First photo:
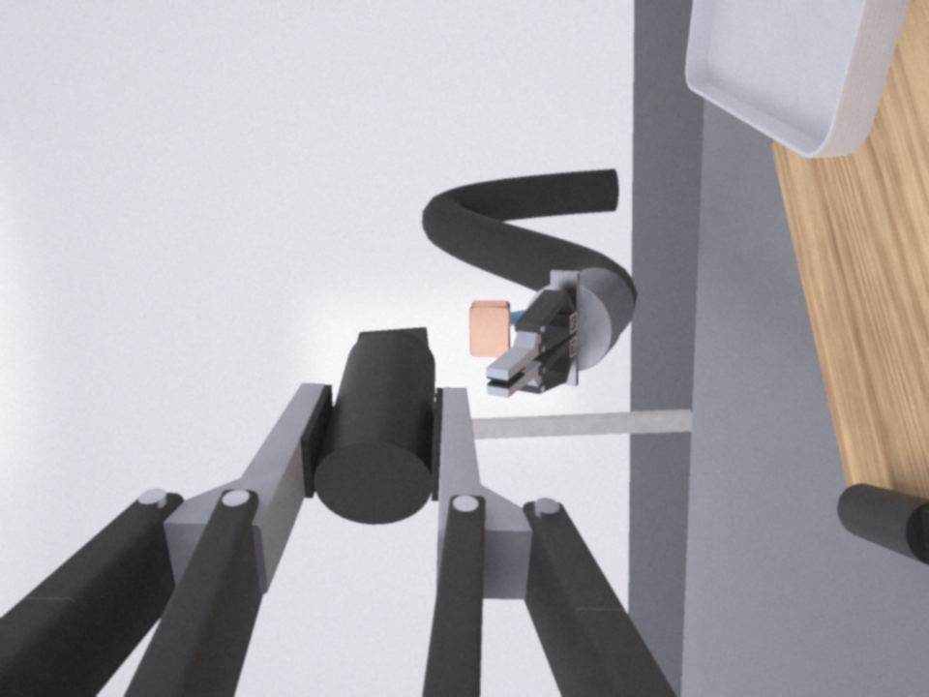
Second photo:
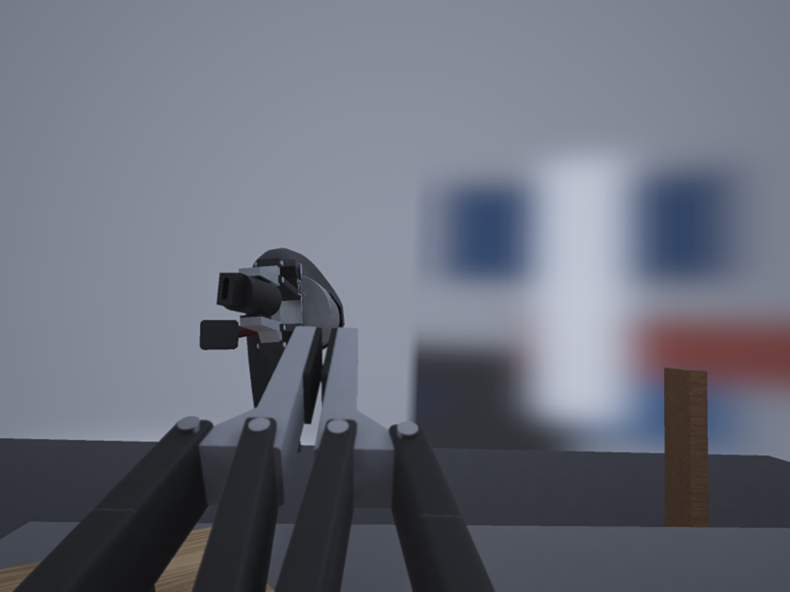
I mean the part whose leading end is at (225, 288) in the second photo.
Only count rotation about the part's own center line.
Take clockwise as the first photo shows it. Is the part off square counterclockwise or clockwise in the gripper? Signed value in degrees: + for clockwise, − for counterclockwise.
-7
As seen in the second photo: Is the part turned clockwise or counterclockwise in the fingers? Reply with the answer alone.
clockwise
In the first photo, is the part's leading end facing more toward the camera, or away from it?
away
